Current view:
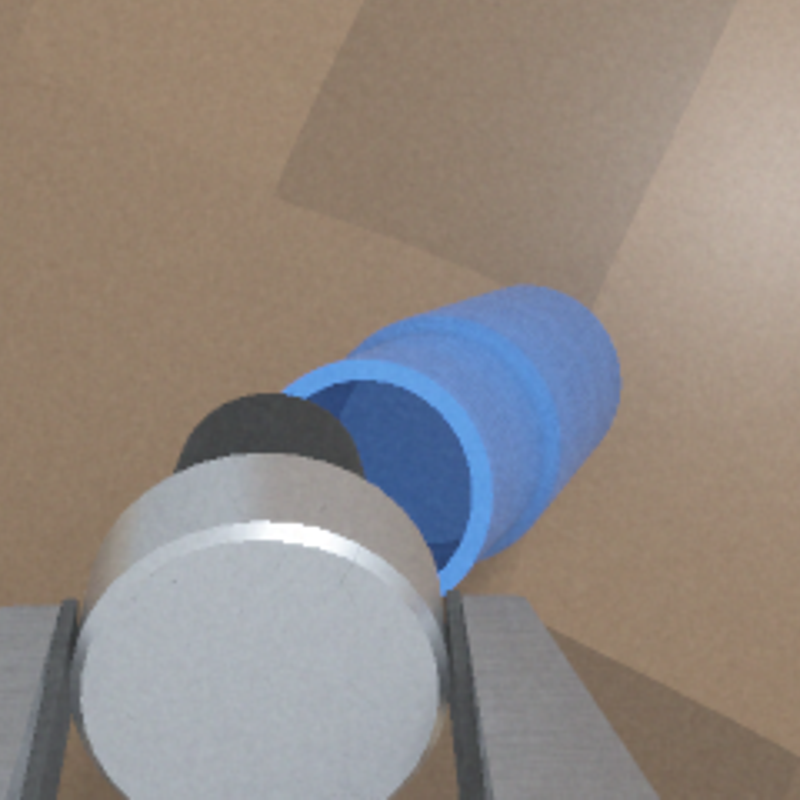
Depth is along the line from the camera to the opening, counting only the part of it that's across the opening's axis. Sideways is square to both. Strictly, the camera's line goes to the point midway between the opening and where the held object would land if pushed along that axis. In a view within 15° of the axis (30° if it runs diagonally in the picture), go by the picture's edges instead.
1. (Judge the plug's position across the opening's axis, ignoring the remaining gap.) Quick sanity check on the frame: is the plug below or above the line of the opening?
Above
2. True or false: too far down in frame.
False
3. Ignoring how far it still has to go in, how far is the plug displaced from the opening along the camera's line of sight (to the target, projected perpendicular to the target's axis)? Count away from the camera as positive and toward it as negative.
+4.6 mm
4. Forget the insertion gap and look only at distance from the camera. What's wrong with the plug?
Too far from the camera.
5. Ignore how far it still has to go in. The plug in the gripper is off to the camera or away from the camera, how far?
Away from the camera, 4.6 mm.
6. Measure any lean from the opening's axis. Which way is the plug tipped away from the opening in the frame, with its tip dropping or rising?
rising
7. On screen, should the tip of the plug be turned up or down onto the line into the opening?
down
